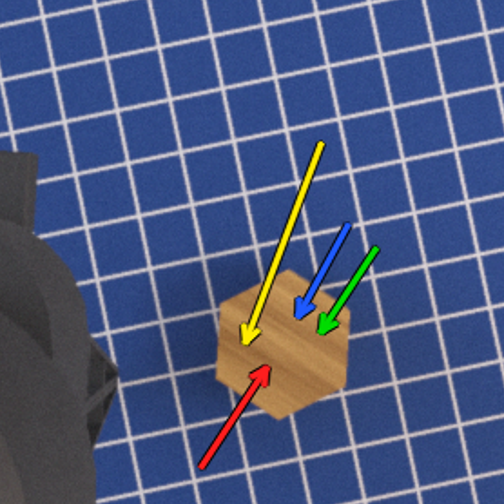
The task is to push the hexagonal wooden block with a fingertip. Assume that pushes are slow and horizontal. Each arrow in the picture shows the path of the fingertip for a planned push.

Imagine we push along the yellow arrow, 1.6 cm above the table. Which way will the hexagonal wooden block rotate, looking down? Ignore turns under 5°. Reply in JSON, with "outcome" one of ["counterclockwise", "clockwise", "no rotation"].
{"outcome": "counterclockwise"}

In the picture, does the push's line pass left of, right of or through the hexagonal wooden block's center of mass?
Left of it

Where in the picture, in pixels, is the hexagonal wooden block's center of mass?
[284, 340]

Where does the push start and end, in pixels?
From [321, 143] to [245, 342]
